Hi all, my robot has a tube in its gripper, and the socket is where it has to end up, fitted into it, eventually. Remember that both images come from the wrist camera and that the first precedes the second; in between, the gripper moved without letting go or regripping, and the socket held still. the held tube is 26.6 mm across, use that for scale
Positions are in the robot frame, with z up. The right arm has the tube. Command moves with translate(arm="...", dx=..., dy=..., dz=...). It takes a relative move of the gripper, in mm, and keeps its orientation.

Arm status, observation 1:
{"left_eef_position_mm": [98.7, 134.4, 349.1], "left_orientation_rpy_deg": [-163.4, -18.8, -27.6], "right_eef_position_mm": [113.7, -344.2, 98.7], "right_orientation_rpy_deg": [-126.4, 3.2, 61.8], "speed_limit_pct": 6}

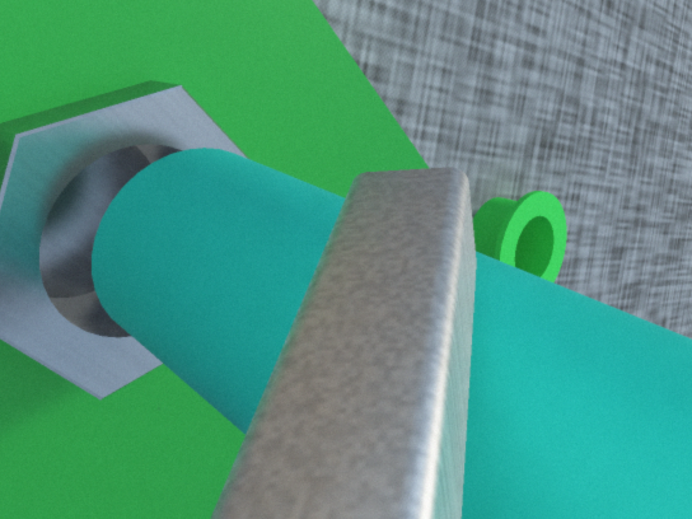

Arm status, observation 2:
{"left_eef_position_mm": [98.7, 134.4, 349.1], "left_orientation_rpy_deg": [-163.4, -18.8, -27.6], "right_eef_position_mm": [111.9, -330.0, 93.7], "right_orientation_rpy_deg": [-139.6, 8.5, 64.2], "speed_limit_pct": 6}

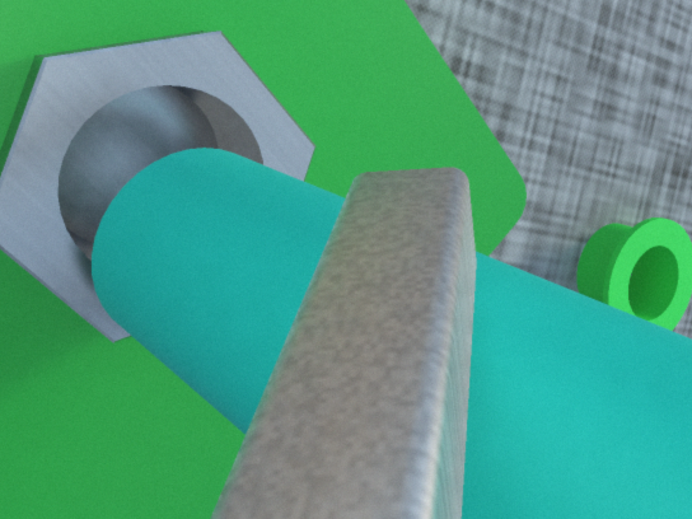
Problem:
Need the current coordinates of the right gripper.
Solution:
[111.9, -330.0, 93.7]
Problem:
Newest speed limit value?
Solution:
6%
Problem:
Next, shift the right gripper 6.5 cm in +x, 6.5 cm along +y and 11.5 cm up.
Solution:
translate(arm="right", dx=65.0, dy=65.0, dz=115.0)
